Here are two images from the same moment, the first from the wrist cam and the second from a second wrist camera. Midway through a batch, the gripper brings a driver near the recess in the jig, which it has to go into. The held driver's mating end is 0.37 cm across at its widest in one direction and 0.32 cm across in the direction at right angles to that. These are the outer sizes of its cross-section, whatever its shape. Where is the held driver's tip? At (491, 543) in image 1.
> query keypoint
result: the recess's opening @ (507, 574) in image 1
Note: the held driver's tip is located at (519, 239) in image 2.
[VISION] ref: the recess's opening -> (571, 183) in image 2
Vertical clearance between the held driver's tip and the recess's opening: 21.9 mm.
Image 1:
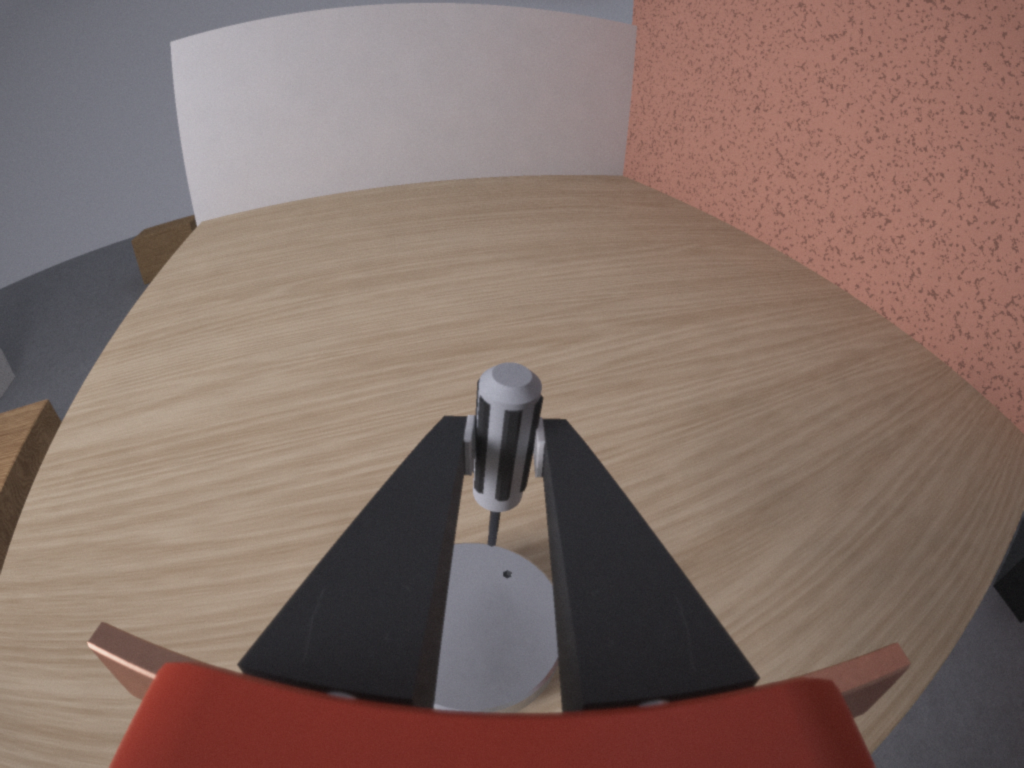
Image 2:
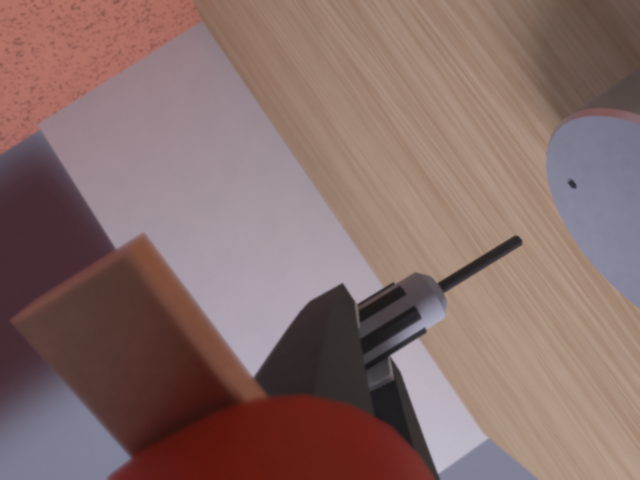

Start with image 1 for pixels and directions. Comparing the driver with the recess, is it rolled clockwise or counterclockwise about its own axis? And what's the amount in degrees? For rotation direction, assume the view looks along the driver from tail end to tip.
Hard to tell from this view: probably between 20° clockwise and 10° counterclockwise. A closer look or another angle would help.
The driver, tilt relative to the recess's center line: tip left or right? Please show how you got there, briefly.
Tip at (491, 543)
50 mm back along its center line: (501, 458)
If it were straight, that would be at (491, 455)
The difference has a component of 10.4 px right
At about 3.3 px/mm, that's 10.4 / 3.3 = 3.2 mm
Its tail end leans asin(3.2 / 50) = 4° that way, so its tip points left
Answer: Left
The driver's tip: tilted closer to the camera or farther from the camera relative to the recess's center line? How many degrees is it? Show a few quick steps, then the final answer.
If it were straight, the driver would be seen about 32° from end-on
It's seen about 31° from end-on
Its tail end leans 32 - 31 = 1° closer to the camera, so its tip points farther from the camera
Answer: 1° farther
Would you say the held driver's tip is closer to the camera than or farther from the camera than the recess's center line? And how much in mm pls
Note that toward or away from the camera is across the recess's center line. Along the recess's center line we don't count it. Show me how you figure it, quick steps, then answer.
Image 1: tip at (491, 543), recess at (507, 574)
Image 2: tip at (519, 239), recess at (571, 183)
Let g be the gap along the axis, d the offset away from image 1's camera, and s the offset to the right in image 1
s ≈ -6.6 mm
In image 1 it looks 11.8 mm out along the axis: 0.47 g + 0.88 d + 0.03 s = 11.8
In image 2 it looks 21.6 mm out along the axis: 0.89 g + 0.41 d - 0.19 s = 21.6
Solving: g = 22.0 mm, d = 1.9 mm
Answer: 1.9 mm farther
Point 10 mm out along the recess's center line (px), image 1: (508, 562)
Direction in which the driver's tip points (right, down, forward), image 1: [-0.09, 0.77, 0.63]
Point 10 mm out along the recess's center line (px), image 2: (545, 201)
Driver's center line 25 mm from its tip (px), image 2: (452, 281)
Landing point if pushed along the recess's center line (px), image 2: (576, 200)
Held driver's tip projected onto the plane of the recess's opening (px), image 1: (491, 569)
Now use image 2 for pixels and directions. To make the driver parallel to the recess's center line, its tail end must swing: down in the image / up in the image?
Down
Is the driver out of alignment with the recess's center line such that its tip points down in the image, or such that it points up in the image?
Down
